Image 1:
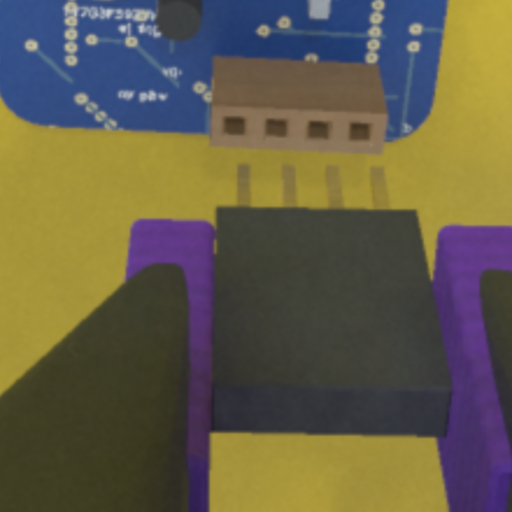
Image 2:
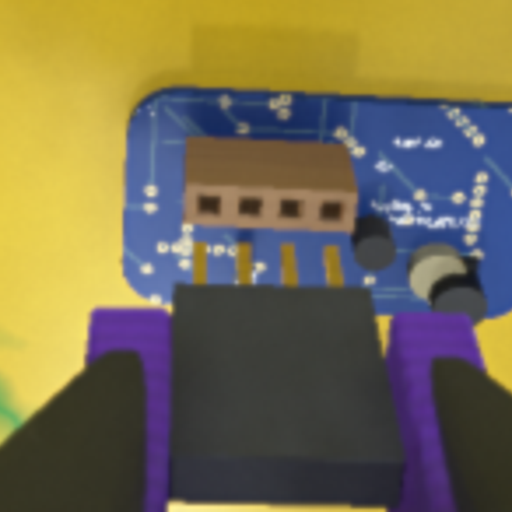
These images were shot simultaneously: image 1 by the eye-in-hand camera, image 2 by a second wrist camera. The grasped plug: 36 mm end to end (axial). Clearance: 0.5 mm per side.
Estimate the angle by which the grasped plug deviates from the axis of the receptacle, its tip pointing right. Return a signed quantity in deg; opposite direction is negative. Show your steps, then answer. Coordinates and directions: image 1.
Tip at (309, 170)
30 mm back along its center line: (326, 360)
If it were straight, that would be at (326, 360)
The difference has a component of 0.0 px right
At about 10.7 px/mm, that's 0.0 / 10.7 = 0.0 mm
Its tail end leans asin(0.0 / 30) = 0° that way
Answer: 0
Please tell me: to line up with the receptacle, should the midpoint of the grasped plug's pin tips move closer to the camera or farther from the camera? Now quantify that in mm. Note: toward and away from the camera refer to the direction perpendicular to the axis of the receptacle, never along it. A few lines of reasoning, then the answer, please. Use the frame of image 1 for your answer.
Image 1: tip at (309, 170), receptacle at (298, 130)
Image 2: tip at (265, 249), receptacle at (270, 208)
Let g be the gap along the axis, d the offset away from image 1's camera, and s the offset to the right in image 1
s ≈ 1.0 mm
In image 1 it looks 4.6 mm out along the axis: 0.56 g + 0.83 d = 4.6
In image 2 it looks 4.6 mm out along the axis: 0.55 g - 0.83 d - 0.02 s = 4.6
Solving: g = 8.3 mm, d = -0.1 mm
Answer: farther, 0.1 mm
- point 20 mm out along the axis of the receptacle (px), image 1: (305, 236)
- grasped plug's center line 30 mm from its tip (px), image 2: (281, 433)
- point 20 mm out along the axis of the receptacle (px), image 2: (280, 310)
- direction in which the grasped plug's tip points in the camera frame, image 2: [0.01, -0.44, 0.90]
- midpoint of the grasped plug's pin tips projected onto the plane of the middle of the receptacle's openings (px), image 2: (261, 209)
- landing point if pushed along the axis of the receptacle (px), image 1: (306, 129)
